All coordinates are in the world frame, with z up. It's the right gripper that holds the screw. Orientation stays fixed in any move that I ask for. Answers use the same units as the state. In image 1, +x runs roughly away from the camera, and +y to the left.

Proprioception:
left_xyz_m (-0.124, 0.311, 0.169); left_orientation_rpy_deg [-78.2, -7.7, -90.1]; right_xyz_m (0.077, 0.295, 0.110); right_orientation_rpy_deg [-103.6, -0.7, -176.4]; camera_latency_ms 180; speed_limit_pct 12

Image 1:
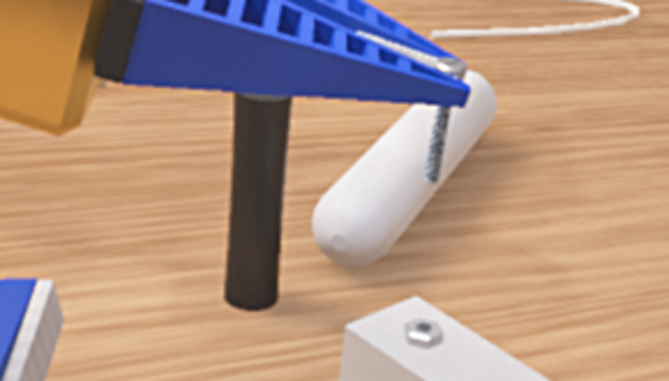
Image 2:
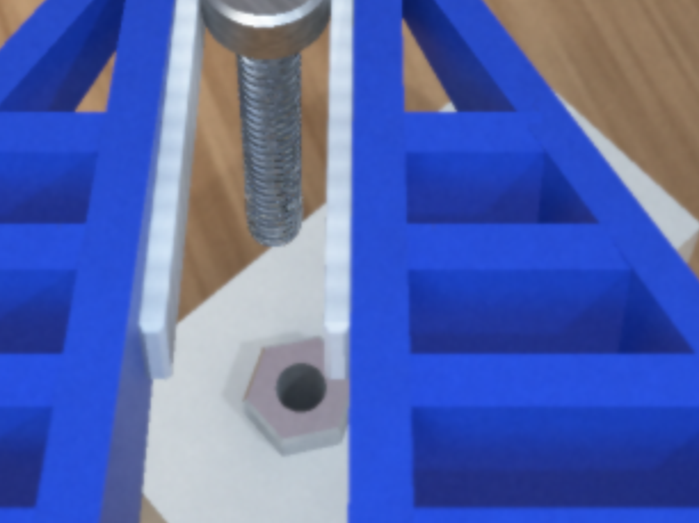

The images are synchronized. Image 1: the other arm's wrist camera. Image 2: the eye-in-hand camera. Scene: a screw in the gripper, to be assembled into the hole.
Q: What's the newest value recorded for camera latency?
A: 180 ms
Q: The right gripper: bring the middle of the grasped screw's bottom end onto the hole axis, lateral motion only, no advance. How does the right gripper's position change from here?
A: (-0.001, -0.004, 0.000)
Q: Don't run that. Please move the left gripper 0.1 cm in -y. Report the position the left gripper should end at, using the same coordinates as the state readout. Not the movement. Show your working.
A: Now at (-0.124, 0.311, 0.169)
Move by (0.000, -0.001, 0.000)
x: -0.124 + 0.000 = -0.124
y: 0.311 - 0.001 = 0.310
z: 0.169 + 0.000 = 0.169
Answer: (-0.124, 0.310, 0.169)
